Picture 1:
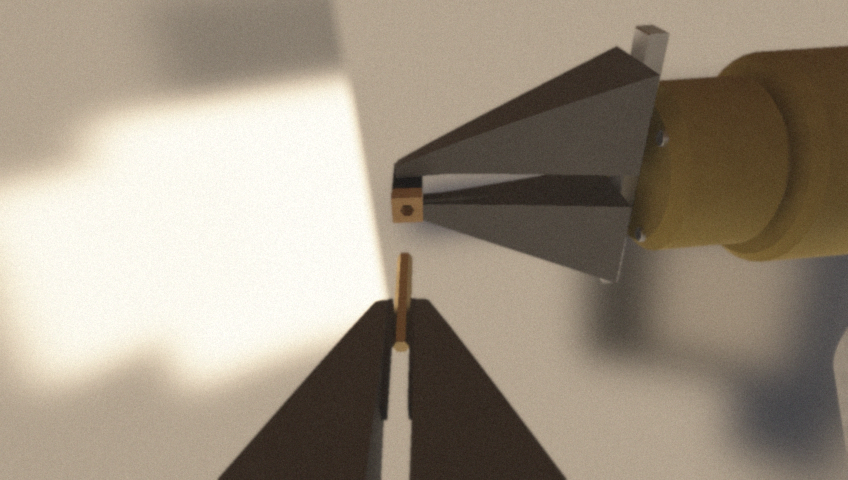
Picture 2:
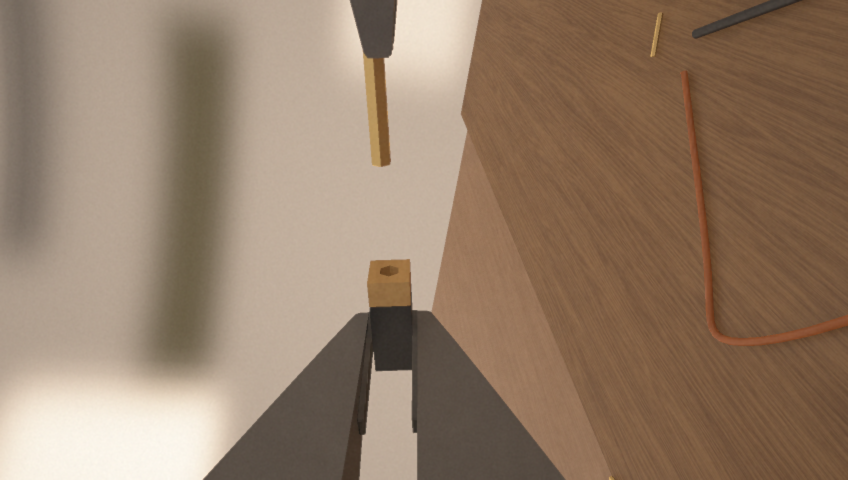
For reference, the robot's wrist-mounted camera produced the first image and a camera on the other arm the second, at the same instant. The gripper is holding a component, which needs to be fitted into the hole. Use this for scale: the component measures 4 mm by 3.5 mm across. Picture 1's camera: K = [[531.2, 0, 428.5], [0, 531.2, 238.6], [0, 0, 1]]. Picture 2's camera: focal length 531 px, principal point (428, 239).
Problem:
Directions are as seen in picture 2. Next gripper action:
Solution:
It's lined up and straight, so push it straight in.
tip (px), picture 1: (405, 257)
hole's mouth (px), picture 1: (407, 210)
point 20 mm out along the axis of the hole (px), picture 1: (405, 248)
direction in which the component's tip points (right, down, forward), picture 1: [-0.01, -0.56, 0.83]
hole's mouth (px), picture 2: (389, 270)
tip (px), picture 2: (381, 164)
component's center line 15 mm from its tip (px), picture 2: (375, 84)
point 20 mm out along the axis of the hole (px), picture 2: (382, 183)
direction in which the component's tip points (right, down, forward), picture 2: [0.03, 0.88, 0.47]
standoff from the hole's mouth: 23.9 mm
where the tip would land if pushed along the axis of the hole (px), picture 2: (389, 270)
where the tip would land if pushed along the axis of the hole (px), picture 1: (407, 210)

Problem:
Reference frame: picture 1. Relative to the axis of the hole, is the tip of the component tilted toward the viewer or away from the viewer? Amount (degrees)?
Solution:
0°
